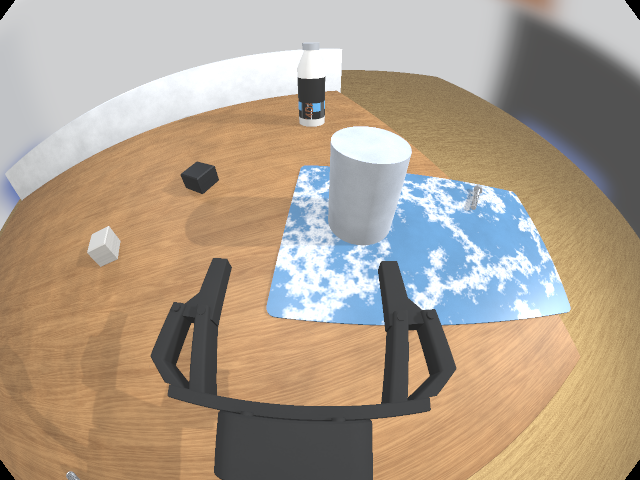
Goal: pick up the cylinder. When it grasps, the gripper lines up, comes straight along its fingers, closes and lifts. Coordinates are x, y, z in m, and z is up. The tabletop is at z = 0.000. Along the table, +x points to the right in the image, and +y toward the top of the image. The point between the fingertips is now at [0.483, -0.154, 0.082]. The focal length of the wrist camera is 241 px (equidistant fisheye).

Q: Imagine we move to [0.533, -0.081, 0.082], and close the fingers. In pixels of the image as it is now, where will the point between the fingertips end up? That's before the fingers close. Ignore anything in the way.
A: [374, 183]

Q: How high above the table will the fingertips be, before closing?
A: 0.082 m

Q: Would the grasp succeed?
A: No
